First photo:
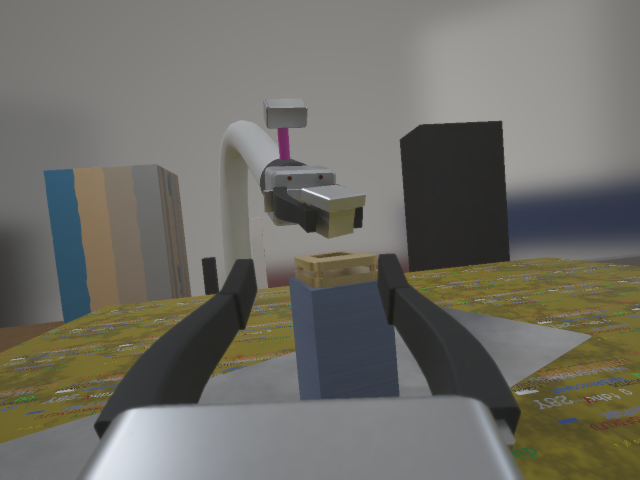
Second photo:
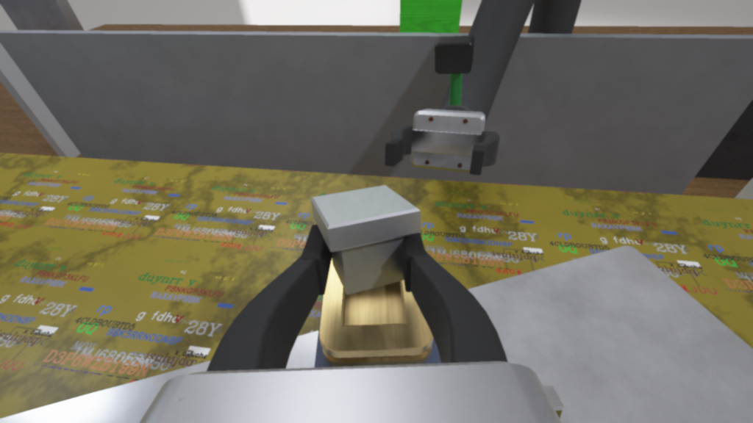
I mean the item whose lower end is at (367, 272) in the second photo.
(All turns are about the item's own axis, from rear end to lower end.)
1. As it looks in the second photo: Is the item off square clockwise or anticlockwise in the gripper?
Anticlockwise
